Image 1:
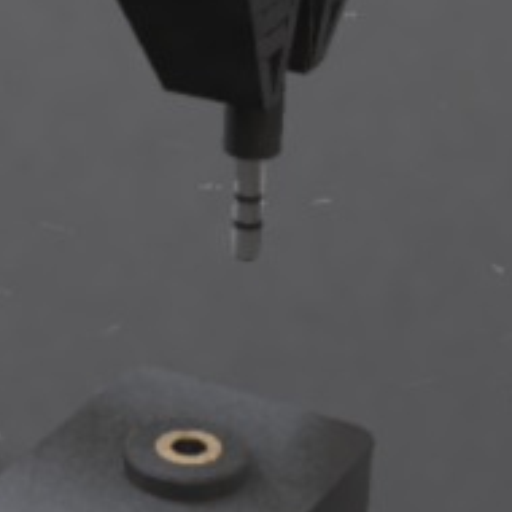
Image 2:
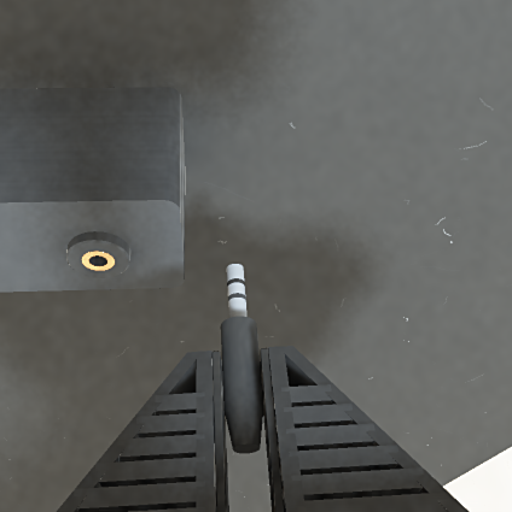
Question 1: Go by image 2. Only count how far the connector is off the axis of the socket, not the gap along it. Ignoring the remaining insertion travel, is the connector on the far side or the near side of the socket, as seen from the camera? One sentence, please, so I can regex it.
It is on the near side.
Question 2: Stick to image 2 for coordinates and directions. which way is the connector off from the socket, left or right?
right
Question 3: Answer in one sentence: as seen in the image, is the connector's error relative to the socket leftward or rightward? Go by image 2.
Its error is rightward.
